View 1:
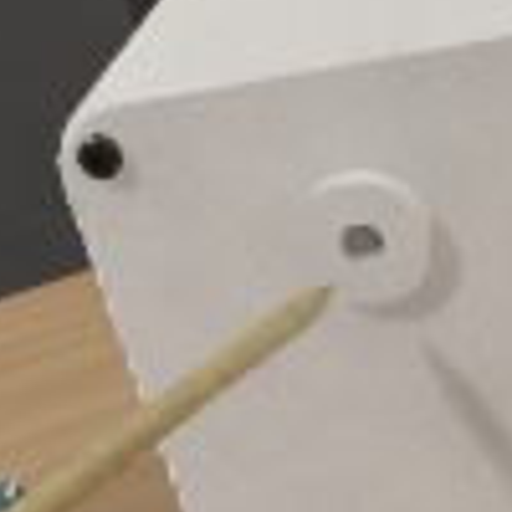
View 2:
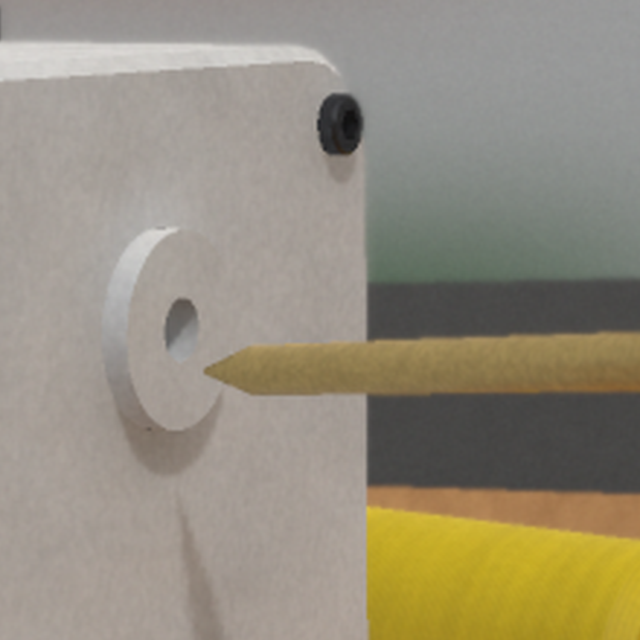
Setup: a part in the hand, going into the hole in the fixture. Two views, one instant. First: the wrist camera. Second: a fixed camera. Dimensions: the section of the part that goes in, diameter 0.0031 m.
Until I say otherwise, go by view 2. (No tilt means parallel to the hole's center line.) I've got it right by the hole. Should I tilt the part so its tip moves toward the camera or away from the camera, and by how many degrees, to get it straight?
Tip toward the camera, 19.0°

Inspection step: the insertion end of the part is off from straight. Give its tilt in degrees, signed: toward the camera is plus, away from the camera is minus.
-19.0°

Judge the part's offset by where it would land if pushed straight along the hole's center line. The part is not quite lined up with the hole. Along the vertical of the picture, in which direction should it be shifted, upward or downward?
Upward

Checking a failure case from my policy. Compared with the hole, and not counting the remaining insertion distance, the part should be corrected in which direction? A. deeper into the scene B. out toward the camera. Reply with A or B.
A

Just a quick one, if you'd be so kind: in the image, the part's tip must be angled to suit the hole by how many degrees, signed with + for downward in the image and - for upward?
-4.1°
